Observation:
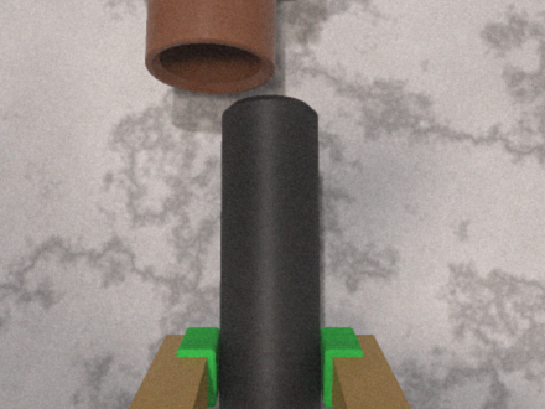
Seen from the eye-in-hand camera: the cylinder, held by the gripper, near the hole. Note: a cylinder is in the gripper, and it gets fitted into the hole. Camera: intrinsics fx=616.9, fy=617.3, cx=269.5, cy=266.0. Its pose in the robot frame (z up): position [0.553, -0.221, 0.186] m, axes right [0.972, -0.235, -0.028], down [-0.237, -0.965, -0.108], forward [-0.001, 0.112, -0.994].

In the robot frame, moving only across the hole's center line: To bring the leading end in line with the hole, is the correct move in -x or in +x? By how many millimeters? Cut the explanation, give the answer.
-x, 16 mm

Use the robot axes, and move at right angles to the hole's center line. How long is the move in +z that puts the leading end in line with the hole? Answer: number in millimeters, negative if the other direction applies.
-6

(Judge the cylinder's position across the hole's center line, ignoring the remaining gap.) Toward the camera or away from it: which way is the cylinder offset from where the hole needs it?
Toward

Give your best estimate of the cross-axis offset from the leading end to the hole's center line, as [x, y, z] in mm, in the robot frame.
[-15.8, 4.1, -6.3]

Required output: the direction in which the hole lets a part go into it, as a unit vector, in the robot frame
[0.25, 0.97, 0.00]

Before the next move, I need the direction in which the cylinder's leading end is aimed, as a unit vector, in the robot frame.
[0.24, 0.97, 0.00]
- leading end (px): [270, 110]
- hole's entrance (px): [210, 70]
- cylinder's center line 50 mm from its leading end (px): [270, 307]
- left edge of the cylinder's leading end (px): [229, 109]

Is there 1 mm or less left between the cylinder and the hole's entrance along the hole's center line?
no
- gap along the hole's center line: 13 mm
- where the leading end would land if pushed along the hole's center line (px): [270, 60]
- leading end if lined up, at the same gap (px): [209, 118]
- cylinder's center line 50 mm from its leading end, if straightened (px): [266, 307]
